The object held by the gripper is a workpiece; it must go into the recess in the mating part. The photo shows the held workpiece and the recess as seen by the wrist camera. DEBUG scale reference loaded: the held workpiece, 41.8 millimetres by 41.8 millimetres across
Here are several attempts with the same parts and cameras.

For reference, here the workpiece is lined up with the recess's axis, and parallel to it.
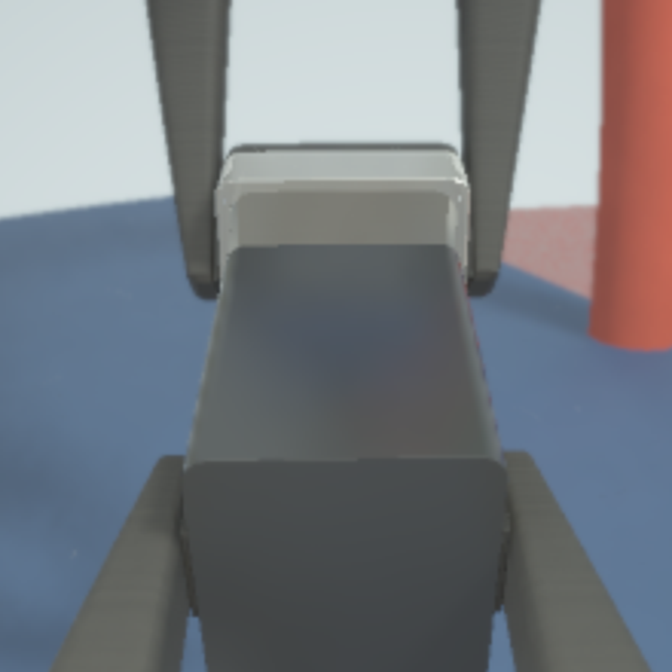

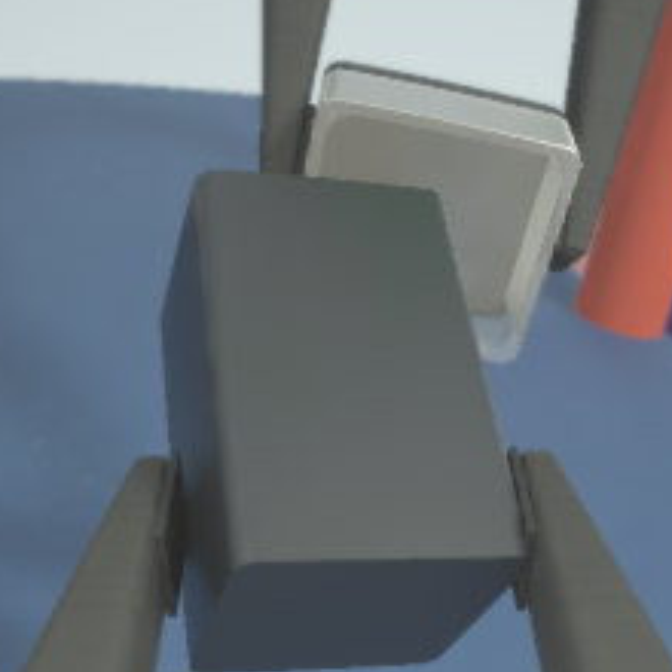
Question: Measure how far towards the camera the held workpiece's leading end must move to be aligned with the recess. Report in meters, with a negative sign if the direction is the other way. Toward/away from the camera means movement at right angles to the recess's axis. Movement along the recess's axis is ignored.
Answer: -0.005
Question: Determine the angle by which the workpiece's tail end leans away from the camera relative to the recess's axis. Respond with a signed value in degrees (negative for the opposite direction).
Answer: 22
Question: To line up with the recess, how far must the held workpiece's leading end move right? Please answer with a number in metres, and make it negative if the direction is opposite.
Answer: 0.023
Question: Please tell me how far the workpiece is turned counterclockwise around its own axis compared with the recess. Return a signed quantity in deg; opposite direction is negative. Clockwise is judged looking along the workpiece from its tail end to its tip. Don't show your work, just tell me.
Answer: -5

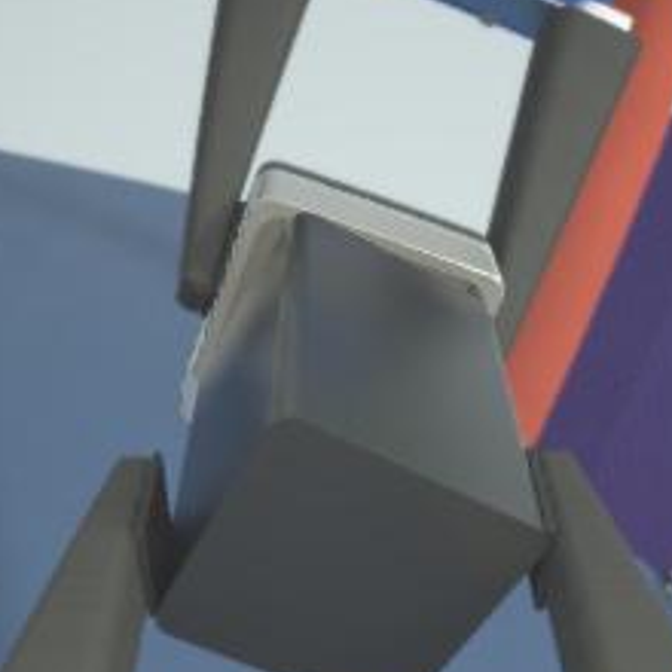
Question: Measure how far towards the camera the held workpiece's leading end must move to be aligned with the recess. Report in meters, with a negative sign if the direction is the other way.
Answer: -0.003
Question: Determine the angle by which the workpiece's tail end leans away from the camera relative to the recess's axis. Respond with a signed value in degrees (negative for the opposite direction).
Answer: 2
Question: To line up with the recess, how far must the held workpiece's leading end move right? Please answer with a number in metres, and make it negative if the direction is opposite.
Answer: -0.001
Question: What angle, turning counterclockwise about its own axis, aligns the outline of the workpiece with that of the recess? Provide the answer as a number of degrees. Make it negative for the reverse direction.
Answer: 9

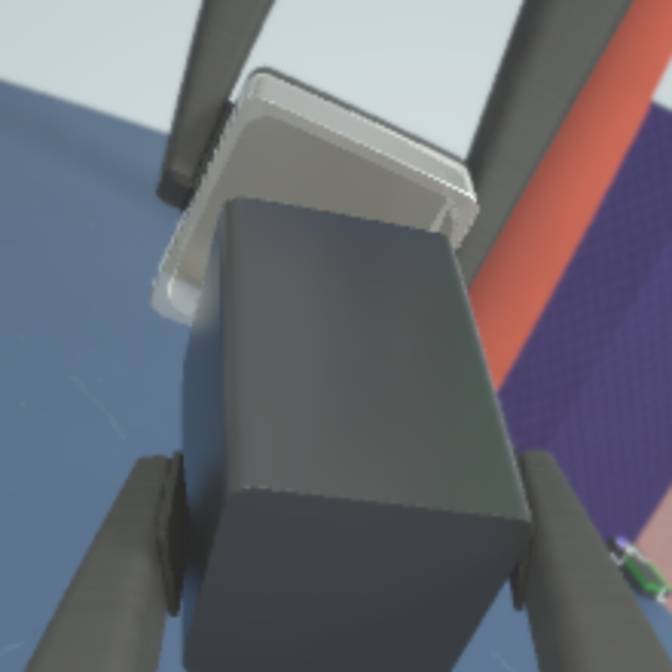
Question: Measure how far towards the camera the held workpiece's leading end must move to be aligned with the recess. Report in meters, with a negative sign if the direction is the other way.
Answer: 0.003
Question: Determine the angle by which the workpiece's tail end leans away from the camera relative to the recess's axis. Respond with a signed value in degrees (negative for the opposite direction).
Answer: 10
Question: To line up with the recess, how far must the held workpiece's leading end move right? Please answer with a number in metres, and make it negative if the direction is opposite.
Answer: -0.001
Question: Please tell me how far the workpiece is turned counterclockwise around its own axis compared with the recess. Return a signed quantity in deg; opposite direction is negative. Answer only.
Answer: 11

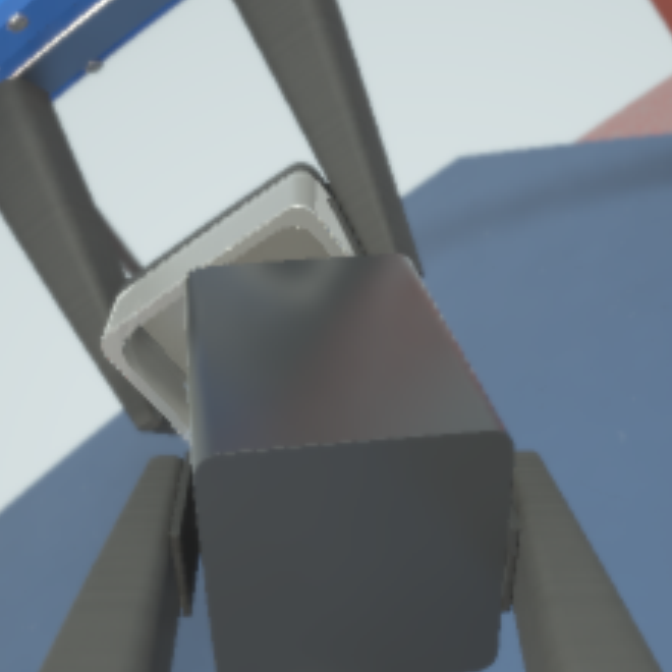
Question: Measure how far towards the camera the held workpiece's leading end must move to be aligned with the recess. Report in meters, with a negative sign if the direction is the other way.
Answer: -0.004
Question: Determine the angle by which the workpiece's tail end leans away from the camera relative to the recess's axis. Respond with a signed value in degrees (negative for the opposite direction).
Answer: -5
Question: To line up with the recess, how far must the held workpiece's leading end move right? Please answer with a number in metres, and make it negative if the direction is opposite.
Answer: -0.005
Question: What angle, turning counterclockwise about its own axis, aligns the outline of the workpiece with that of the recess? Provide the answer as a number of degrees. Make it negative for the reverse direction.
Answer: 35

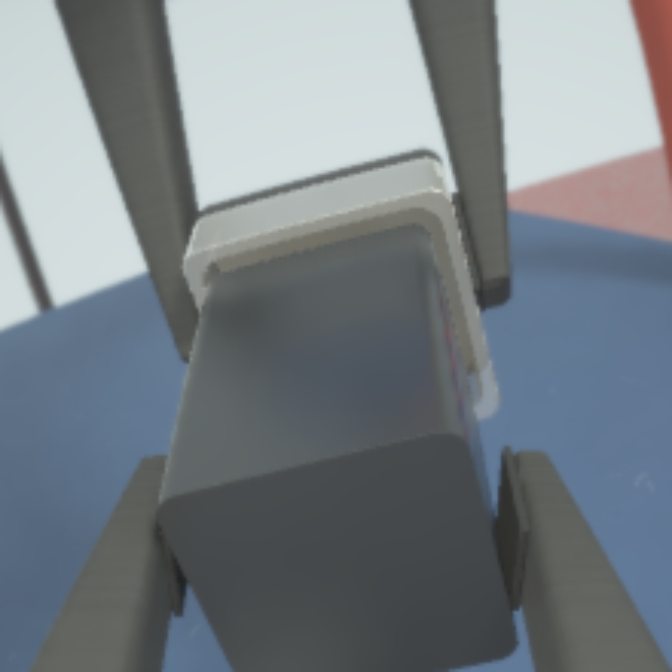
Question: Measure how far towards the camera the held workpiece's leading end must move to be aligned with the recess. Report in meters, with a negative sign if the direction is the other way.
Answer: 0.001
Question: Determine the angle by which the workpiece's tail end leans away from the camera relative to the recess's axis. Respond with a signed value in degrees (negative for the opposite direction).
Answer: 0
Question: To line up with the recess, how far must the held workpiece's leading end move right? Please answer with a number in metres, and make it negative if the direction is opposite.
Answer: 0.001
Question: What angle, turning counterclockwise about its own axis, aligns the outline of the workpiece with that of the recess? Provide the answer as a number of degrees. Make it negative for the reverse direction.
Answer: 0

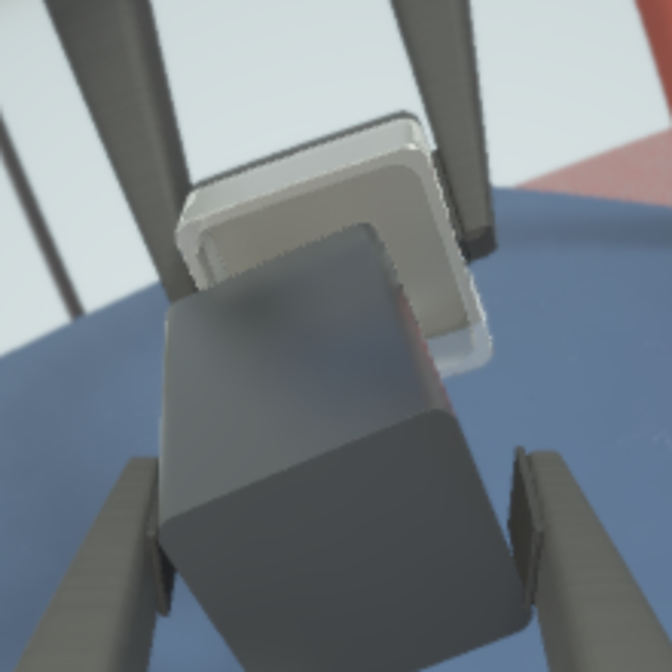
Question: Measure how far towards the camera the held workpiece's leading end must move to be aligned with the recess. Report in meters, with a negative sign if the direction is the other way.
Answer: 0.006
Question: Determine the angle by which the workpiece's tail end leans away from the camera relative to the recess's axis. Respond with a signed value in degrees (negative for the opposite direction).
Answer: -2
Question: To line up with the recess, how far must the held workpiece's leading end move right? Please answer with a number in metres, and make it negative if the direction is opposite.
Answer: 0.005
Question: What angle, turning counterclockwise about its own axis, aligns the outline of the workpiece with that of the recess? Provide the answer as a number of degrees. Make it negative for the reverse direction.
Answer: -2

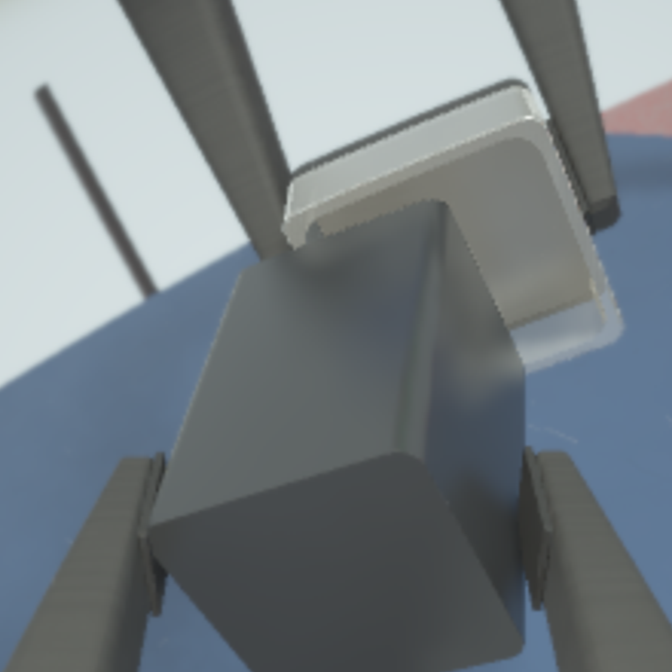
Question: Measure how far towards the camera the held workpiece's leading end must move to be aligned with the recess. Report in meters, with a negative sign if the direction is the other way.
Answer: 0.006
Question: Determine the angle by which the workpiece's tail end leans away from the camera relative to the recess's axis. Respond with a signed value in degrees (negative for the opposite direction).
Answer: 3
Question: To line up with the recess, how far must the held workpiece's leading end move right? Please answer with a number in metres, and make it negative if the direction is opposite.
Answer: 0.015
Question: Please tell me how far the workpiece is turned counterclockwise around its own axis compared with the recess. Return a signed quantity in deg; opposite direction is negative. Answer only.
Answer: 0
